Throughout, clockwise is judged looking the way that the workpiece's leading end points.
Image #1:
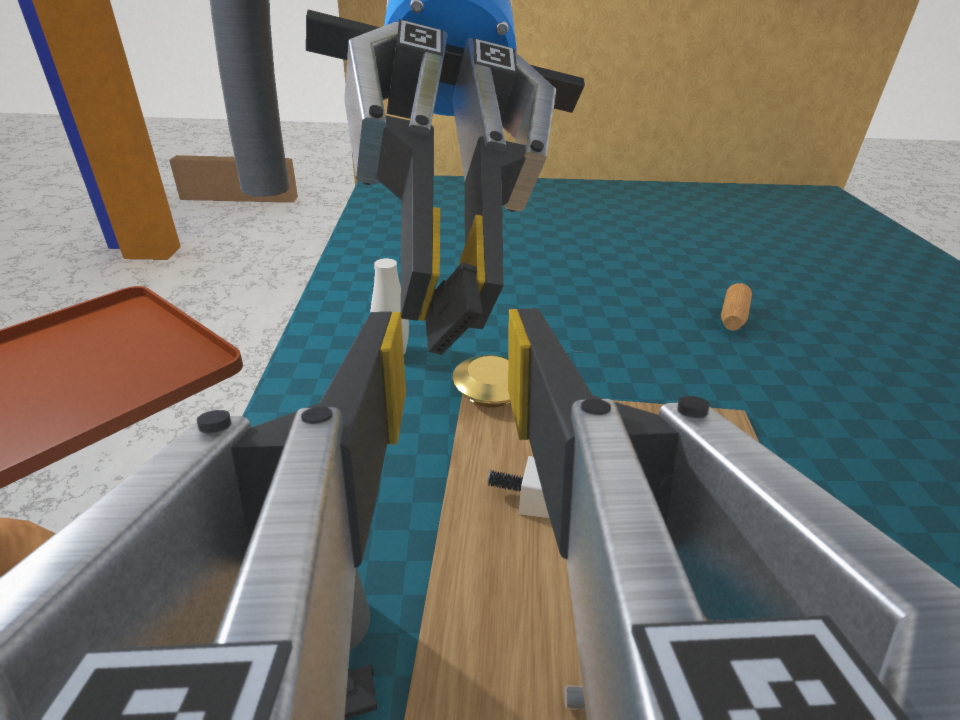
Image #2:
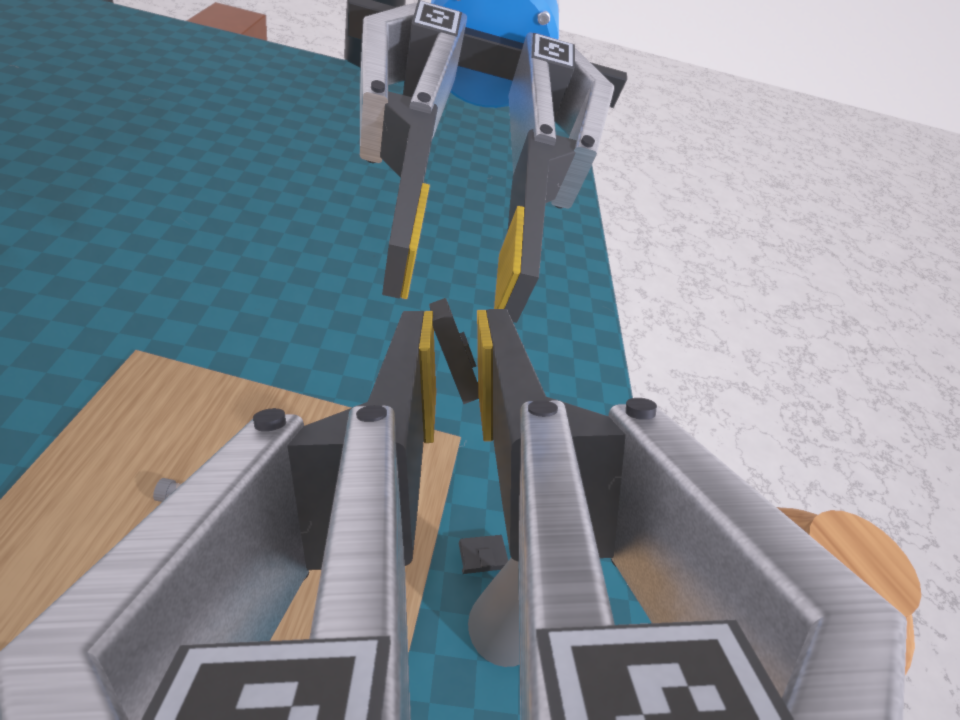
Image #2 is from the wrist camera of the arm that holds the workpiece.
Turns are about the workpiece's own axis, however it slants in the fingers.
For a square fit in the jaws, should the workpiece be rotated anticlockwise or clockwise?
Clockwise
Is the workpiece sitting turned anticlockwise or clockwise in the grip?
Anticlockwise
